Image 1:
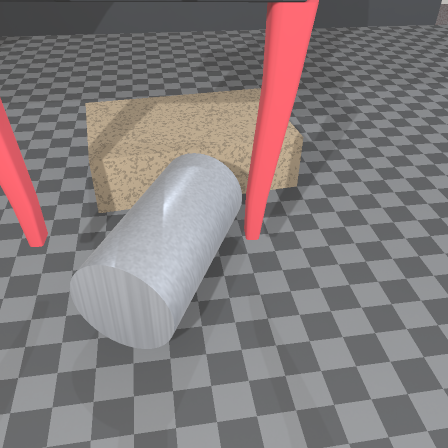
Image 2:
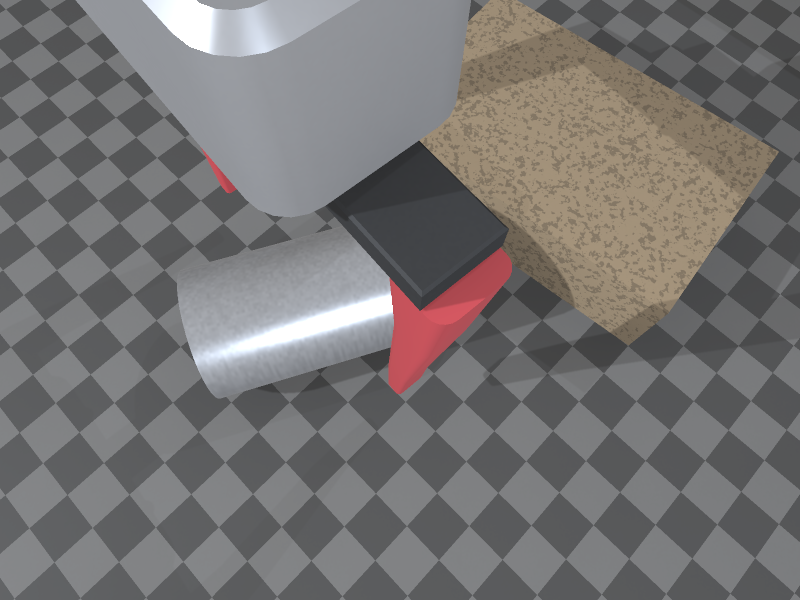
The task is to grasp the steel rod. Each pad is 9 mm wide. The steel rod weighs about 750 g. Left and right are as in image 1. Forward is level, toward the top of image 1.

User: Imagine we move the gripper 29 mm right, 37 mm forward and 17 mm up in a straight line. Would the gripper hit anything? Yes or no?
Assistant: No
